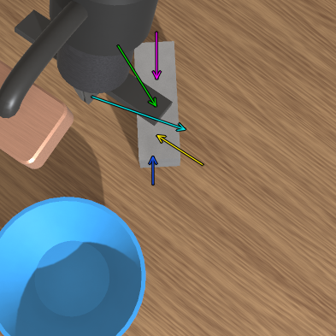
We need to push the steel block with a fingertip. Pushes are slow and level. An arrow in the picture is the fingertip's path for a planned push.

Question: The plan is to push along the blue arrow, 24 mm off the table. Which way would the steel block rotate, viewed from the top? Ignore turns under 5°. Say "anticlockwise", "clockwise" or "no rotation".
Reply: no rotation
